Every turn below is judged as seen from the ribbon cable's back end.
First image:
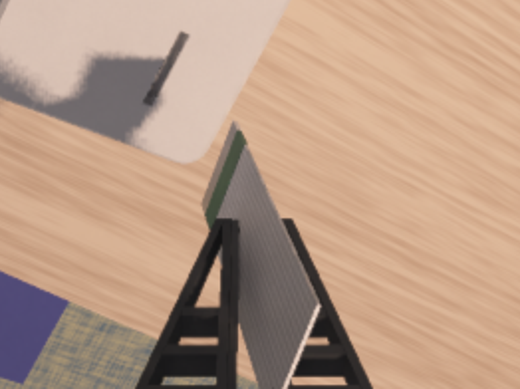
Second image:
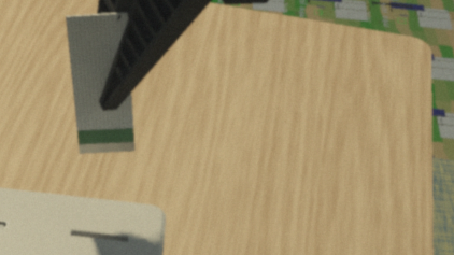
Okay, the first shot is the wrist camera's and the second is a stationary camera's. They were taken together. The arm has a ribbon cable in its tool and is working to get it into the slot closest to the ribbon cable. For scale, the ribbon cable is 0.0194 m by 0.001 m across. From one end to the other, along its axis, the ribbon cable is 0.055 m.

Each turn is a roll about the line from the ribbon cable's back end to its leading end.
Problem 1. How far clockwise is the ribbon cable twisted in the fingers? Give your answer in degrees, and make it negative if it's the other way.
+21

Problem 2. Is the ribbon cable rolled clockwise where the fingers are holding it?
yes

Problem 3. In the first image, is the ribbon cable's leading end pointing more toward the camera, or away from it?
away
